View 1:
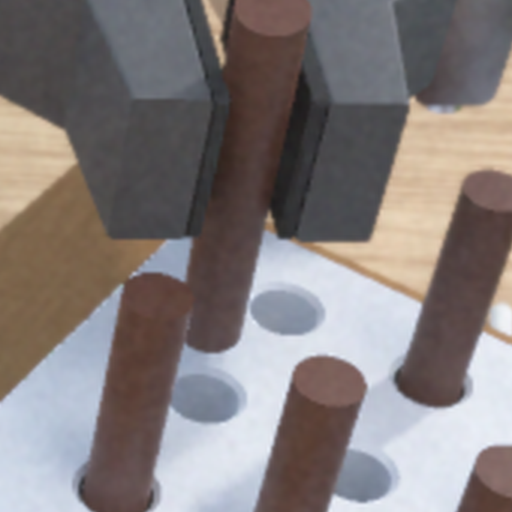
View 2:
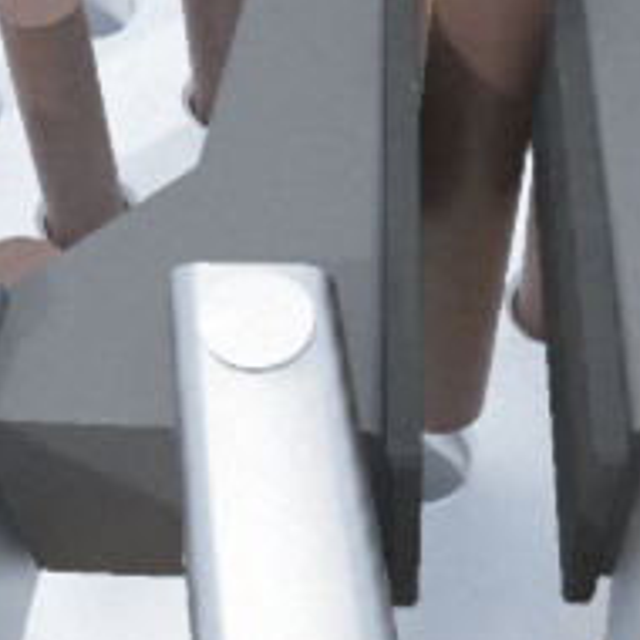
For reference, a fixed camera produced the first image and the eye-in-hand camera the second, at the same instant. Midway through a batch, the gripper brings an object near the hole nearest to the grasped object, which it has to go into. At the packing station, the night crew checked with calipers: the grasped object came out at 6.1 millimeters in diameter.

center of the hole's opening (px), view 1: (204, 394)
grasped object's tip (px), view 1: (209, 328)
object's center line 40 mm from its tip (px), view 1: (272, 9)
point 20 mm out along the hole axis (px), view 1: (243, 234)
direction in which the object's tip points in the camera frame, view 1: [0.00, 0.58, 0.82]
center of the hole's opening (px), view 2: (420, 454)
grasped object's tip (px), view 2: (436, 397)
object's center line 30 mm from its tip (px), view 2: (489, 20)
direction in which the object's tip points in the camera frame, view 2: [-0.07, 0.83, 0.55]
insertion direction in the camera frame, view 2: [0.00, 0.75, 0.67]
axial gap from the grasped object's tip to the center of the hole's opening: 8.3 mm
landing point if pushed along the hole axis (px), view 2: (434, 459)
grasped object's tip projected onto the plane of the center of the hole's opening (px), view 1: (194, 391)
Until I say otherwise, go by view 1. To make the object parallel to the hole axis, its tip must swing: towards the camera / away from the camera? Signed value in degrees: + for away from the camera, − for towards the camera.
-9
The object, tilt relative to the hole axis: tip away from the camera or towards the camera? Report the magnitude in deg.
away, 9 degrees
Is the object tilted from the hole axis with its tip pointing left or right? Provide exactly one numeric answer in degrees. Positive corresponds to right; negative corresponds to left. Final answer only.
1
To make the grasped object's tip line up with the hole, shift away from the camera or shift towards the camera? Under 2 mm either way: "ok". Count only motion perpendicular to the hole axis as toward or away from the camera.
ok
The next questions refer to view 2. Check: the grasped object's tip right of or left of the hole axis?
right
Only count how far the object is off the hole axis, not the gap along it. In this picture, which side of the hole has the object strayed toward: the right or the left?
It has strayed toward the right.
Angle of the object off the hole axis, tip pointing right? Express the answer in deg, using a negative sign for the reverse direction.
-4
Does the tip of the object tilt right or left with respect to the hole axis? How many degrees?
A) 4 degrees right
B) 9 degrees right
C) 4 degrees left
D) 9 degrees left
C
